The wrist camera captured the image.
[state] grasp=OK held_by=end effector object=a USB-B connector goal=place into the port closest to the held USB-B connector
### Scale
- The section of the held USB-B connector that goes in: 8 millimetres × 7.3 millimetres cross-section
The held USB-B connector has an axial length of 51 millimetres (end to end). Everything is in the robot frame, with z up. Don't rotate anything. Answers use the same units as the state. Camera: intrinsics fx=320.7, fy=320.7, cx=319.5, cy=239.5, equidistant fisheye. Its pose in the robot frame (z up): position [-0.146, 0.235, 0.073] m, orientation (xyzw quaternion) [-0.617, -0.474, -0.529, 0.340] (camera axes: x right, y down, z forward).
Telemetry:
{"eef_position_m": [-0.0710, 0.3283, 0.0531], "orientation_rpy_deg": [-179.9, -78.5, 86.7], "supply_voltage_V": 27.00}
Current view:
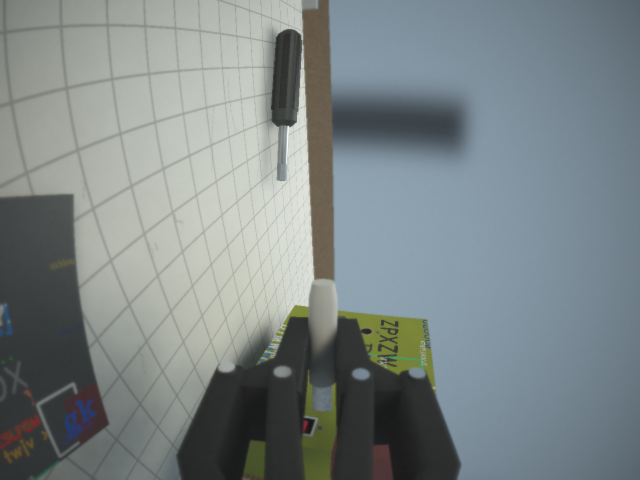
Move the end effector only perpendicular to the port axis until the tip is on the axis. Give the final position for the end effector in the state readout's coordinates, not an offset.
[-0.0712, 0.3244, 0.0465]
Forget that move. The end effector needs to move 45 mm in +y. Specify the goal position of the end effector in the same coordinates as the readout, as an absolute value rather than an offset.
[-0.0710, 0.3733, 0.0531]
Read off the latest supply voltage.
27.00 V
